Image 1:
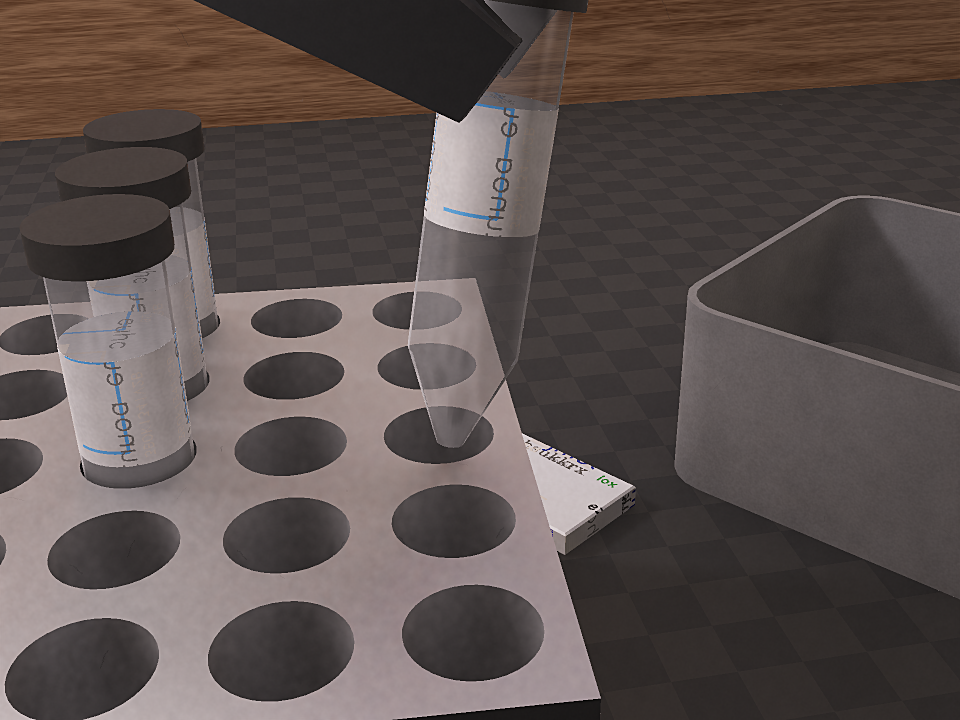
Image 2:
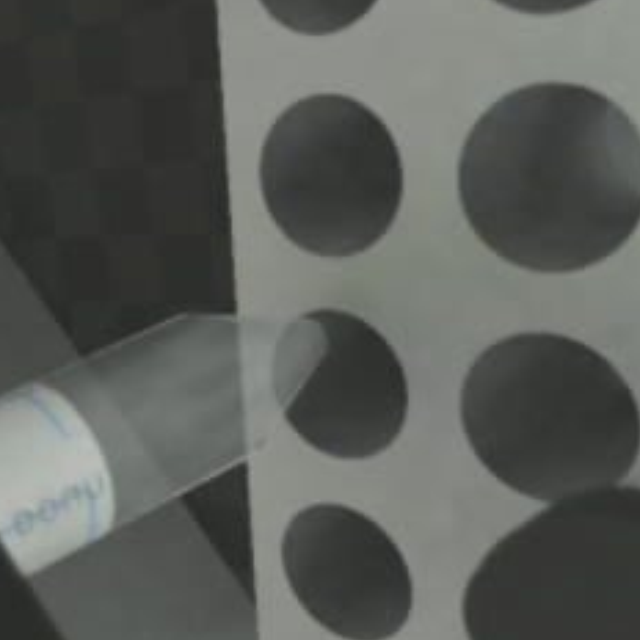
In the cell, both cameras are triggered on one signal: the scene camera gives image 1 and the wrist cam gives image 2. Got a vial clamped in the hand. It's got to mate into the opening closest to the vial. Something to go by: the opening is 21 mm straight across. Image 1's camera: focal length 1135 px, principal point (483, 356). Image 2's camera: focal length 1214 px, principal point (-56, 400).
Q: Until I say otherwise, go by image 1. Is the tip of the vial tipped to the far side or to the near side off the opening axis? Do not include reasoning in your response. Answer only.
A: Near side
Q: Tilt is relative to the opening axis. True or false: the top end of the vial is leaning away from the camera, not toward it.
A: True
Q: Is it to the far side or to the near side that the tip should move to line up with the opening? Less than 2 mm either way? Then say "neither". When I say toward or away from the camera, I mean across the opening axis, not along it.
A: Far side
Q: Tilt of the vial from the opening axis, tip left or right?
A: Left
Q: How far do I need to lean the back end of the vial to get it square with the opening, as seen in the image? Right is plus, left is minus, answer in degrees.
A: -9°
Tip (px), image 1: (449, 441)
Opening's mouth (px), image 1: (438, 433)
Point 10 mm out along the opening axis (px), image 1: (437, 388)
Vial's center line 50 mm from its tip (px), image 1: (488, 173)
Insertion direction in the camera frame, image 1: [0.01, 0.89, 0.46]
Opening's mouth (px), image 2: (336, 385)
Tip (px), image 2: (313, 337)
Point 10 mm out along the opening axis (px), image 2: (291, 407)
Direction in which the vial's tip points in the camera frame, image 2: [0.84, -0.38, 0.39]
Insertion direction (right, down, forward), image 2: [0.77, -0.29, 0.57]
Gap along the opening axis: 2.5 mm
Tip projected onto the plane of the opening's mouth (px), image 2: (324, 332)
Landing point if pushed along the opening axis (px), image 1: (450, 453)
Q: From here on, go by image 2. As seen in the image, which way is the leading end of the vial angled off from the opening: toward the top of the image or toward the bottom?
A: top
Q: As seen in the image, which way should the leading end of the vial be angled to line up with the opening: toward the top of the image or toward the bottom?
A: bottom
